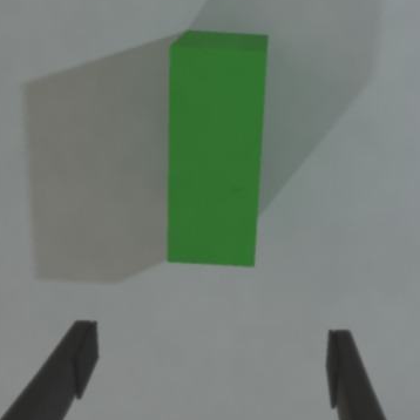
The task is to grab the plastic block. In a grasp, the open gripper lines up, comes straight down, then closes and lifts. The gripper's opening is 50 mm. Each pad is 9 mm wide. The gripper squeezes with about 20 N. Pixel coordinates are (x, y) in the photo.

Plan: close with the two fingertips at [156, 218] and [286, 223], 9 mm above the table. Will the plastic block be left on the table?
No.
